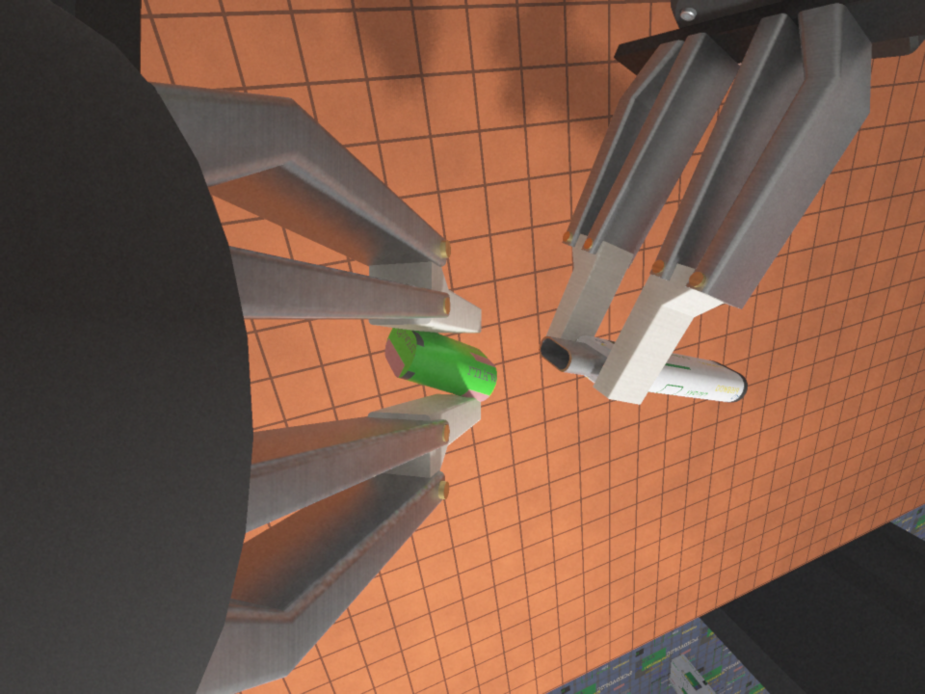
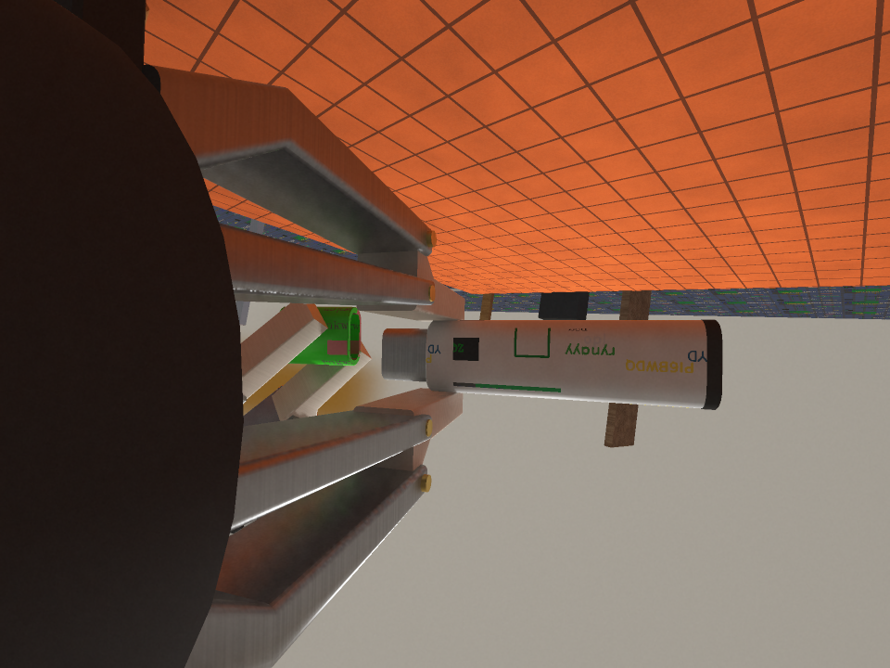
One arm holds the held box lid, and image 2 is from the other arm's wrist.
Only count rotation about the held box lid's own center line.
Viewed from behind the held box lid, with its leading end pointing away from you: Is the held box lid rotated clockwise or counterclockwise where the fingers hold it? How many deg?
27° clockwise
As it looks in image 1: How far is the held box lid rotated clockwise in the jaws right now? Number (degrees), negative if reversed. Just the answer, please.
27
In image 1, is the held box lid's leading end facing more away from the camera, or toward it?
away
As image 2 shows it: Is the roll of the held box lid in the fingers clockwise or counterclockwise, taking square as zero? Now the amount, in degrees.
27° counterclockwise
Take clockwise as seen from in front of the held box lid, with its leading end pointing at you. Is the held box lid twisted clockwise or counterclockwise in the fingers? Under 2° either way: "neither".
counterclockwise
